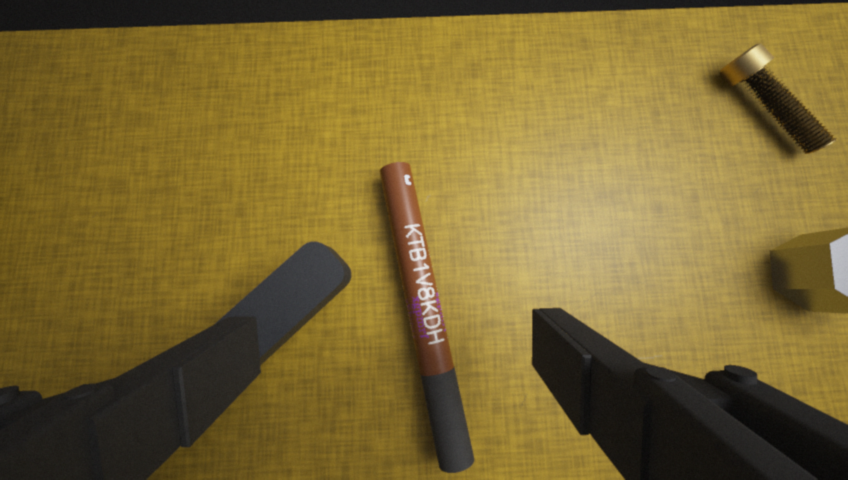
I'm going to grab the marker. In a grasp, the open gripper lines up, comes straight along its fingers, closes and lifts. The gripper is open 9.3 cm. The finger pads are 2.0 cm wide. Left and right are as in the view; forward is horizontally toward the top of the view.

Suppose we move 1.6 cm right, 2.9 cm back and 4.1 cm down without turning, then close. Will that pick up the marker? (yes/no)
yes

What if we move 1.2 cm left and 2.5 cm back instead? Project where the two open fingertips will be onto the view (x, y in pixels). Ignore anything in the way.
[216, 424] and [498, 416]

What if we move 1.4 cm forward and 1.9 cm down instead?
[285, 301] and [514, 295]

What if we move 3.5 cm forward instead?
[266, 243] and [526, 236]

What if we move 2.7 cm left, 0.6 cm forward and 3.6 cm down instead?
[241, 316] and [445, 311]

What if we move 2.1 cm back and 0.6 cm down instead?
[263, 405] and [528, 397]

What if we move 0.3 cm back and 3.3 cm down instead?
[295, 340] and [507, 334]

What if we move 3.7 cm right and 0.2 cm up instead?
[366, 345] and [642, 337]
